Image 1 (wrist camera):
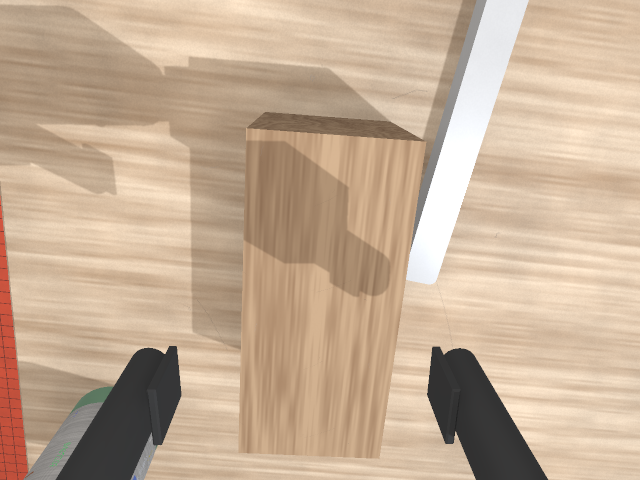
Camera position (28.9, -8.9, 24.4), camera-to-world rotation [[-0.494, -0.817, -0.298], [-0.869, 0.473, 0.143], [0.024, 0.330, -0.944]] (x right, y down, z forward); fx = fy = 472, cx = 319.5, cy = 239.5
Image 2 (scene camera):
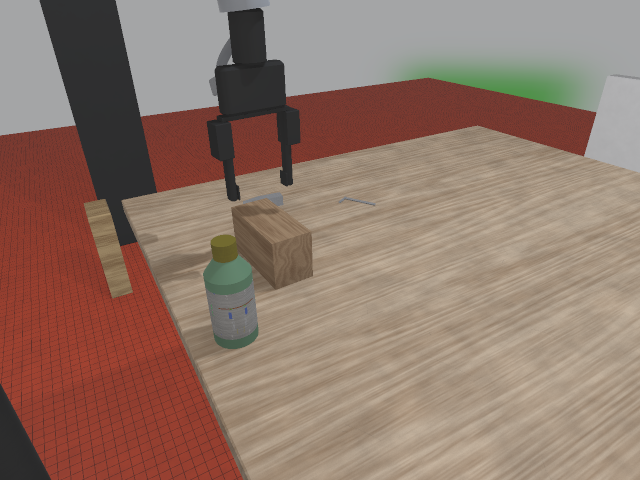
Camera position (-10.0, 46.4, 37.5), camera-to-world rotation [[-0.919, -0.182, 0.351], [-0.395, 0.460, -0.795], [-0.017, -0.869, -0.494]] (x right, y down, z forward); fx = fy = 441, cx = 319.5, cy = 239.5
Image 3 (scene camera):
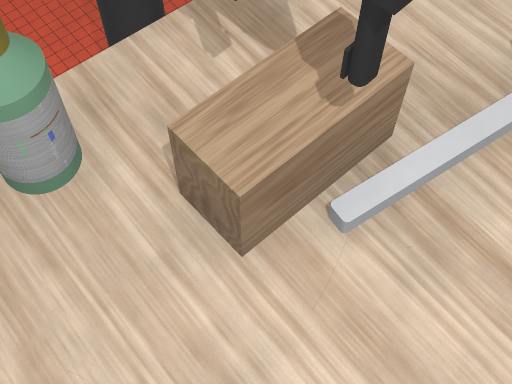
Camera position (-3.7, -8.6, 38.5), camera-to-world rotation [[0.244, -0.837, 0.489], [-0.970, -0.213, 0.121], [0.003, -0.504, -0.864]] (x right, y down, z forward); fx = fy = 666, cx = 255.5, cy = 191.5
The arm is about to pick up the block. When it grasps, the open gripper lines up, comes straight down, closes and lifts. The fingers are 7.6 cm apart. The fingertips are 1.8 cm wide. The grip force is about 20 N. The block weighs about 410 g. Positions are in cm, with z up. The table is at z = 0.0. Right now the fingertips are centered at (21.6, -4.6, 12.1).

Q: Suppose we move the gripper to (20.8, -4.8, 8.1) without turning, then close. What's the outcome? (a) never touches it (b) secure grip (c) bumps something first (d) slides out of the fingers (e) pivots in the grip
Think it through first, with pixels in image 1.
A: Open fingertips: (223, 320) and (417, 321)
Their height above the table: 8.1 cm
Way in: clear.
Between the pads: nothing. They close 0.4 cm short of it.
Answer: a

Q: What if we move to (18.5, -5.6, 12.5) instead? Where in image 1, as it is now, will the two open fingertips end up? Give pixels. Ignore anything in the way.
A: (261, 438) and (503, 437)

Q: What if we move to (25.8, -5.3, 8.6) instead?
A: (152, 212) and (372, 214)

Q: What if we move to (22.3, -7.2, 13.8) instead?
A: (234, 344) and (526, 344)
